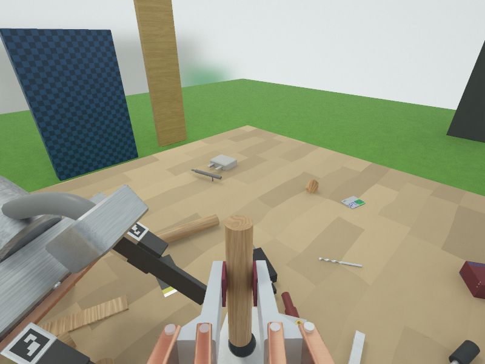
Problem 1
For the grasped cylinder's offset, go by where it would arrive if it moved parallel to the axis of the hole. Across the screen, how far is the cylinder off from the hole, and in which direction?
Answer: 1.5 mm to the left
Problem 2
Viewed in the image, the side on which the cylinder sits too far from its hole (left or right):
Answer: Left
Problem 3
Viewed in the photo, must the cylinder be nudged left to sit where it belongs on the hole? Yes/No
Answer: No
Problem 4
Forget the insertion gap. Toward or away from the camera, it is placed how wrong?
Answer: Too far away from the camera
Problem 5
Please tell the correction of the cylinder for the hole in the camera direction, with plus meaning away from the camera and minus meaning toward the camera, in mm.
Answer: -3.7 mm
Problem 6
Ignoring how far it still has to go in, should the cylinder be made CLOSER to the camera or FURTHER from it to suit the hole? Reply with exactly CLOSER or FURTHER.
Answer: CLOSER
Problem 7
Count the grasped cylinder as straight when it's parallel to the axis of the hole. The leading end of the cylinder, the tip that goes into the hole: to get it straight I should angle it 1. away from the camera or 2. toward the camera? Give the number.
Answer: 1
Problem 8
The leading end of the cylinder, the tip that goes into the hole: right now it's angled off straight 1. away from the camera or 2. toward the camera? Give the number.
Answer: 2
